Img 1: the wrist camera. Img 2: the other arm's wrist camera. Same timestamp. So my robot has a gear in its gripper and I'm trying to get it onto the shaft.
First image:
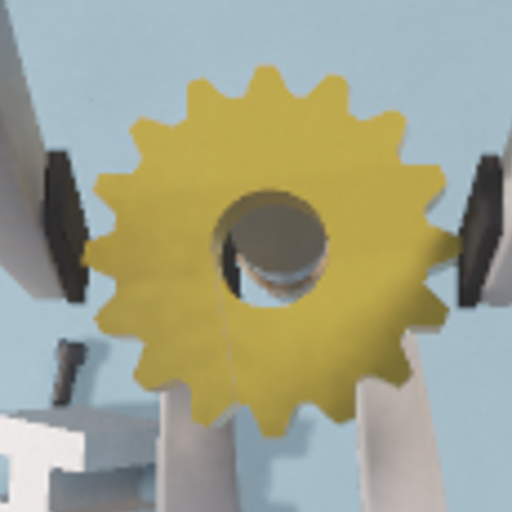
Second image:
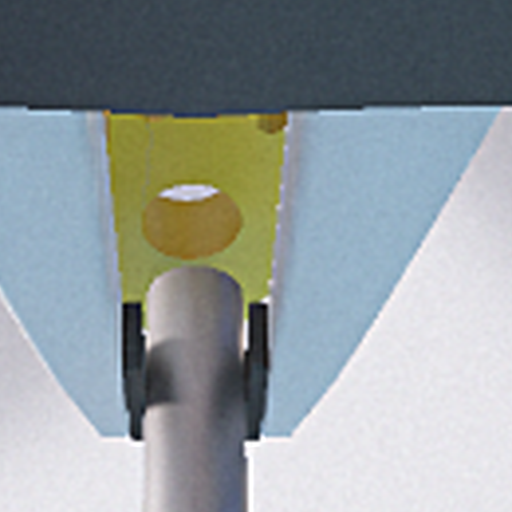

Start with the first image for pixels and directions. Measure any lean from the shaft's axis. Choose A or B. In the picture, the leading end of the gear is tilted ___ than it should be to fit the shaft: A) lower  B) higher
A
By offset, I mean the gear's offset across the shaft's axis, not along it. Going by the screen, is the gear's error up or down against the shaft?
The error is down on the screen.
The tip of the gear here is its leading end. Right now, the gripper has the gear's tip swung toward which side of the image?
Right
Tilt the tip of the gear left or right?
Left
